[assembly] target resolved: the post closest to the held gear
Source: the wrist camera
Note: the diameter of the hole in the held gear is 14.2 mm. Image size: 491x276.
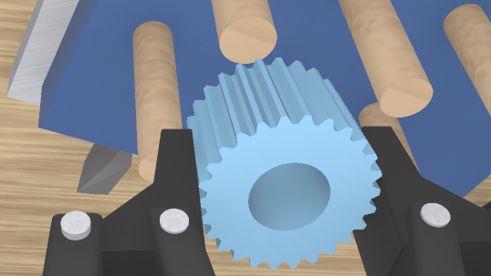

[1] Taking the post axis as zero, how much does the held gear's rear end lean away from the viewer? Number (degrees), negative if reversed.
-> -15

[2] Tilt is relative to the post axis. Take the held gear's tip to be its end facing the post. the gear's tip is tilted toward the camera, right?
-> no

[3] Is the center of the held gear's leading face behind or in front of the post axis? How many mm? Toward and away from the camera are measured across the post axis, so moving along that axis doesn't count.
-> 4.0 mm behind

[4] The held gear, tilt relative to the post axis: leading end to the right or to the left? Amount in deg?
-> 4° left

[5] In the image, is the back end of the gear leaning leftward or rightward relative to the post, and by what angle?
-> Rightward, 4°

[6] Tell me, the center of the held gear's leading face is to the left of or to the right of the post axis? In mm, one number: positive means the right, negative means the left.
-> -0.8

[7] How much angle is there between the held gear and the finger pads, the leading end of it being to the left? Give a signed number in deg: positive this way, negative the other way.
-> 0

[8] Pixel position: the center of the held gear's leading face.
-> (264, 131)

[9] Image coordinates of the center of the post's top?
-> (248, 41)

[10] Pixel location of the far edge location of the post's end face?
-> (252, 62)

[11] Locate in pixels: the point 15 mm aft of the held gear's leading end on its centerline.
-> (279, 172)

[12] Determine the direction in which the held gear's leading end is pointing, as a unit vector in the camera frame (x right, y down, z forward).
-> [-0.07, -0.54, 0.84]

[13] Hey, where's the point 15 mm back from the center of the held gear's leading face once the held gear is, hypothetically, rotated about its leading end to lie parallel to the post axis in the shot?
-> (277, 188)

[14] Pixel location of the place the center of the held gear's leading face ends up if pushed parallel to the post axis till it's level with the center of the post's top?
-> (247, 55)
